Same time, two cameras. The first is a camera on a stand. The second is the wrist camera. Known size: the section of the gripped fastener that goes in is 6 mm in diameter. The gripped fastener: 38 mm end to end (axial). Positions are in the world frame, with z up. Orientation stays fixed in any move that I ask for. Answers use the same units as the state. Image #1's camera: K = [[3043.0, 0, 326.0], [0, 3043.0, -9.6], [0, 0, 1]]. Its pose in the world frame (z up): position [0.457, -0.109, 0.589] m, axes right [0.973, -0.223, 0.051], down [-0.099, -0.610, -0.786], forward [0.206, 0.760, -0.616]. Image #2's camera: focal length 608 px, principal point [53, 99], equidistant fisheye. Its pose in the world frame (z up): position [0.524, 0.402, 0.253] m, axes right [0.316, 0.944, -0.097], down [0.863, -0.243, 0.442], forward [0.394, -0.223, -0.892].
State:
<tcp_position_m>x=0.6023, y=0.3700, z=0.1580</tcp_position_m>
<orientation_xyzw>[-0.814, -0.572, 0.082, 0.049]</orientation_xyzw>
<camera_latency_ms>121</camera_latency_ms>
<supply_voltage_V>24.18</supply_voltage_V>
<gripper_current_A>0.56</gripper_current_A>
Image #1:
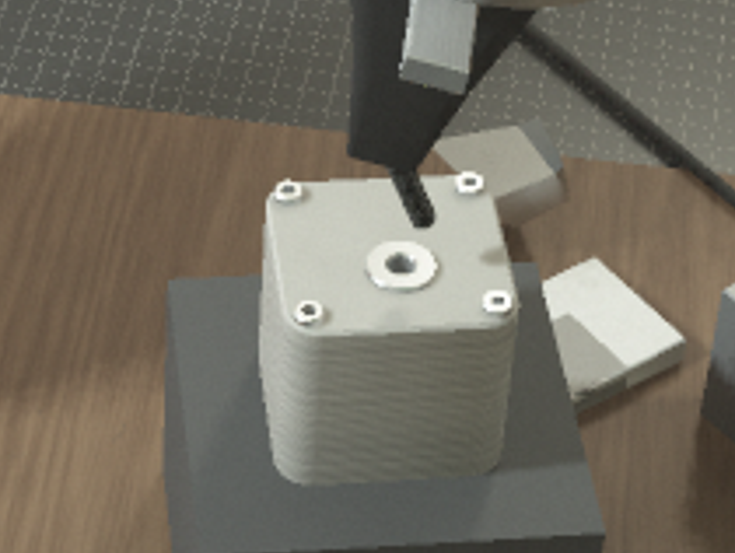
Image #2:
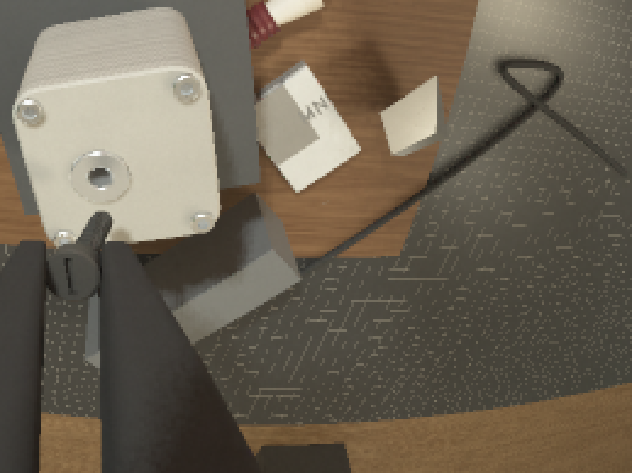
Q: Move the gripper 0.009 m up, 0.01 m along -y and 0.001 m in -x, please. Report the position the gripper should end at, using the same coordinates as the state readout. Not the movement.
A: x=0.6013, y=0.3600, z=0.1670
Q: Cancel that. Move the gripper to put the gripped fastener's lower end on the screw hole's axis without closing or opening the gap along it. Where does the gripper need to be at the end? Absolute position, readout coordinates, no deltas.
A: x=0.5979, y=0.3703, z=0.1580
